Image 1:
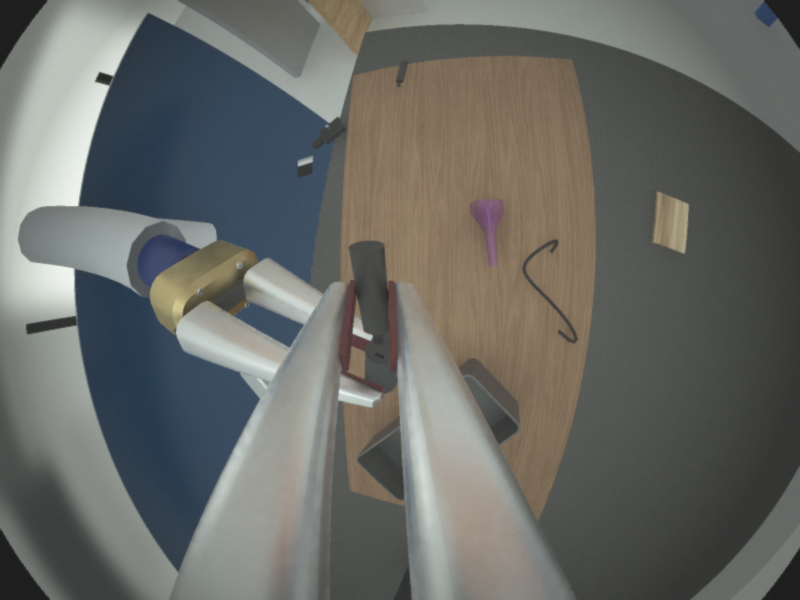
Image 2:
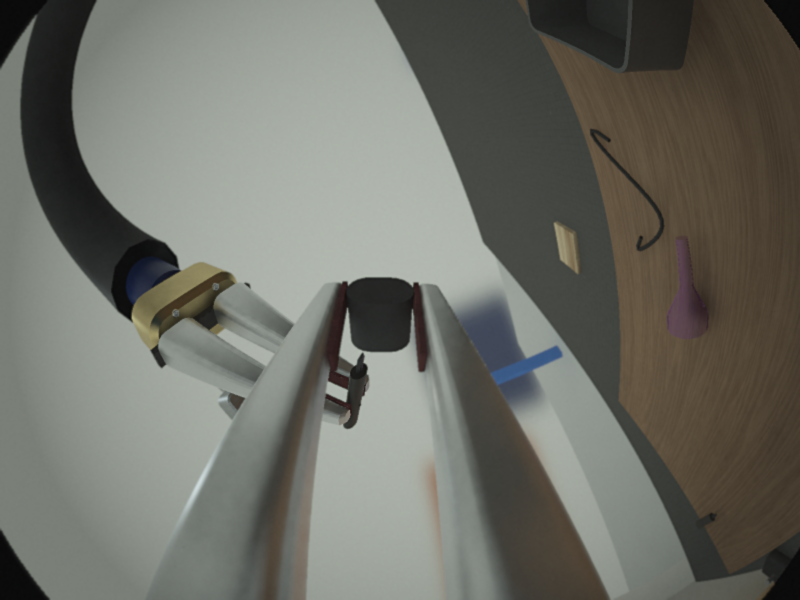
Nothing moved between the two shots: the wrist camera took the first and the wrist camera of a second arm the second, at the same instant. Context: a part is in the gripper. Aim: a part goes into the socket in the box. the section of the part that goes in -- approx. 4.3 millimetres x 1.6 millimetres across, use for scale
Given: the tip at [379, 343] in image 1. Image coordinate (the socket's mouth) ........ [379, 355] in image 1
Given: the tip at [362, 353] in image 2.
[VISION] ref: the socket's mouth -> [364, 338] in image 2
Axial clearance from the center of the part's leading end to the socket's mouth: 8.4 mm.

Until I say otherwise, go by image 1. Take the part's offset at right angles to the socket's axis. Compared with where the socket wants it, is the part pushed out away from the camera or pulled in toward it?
Pulled in

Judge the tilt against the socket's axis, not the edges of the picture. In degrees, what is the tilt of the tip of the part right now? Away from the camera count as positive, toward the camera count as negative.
+8.6°

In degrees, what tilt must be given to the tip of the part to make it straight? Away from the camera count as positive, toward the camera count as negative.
-8.6°

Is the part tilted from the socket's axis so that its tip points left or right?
Right

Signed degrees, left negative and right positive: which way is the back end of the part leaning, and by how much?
-7.0°

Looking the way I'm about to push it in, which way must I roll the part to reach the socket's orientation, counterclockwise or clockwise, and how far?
Clockwise, 23.8°.

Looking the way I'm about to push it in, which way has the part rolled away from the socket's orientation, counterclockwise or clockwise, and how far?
Counterclockwise, 23.8°.

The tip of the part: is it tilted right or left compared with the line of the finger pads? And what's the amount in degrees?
Right, 4.8°

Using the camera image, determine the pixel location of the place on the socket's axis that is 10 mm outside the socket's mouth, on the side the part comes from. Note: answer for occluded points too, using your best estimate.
[380, 339]

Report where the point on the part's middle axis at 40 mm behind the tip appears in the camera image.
[369, 268]

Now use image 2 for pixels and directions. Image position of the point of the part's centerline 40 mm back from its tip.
[352, 411]

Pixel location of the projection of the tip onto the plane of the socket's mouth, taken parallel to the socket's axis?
[361, 338]

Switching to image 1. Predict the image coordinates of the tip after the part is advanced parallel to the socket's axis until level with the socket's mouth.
[378, 357]

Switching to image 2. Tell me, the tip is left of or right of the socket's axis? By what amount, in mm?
Left, 1.4 mm

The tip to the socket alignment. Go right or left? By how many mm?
Right, 1.4 mm
